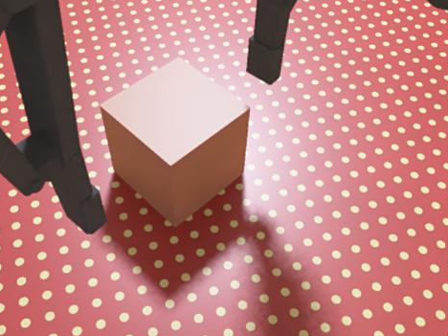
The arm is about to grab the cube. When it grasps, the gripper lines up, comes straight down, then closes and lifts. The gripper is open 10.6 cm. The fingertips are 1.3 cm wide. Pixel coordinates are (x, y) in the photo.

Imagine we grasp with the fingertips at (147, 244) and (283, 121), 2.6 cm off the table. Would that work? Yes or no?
No
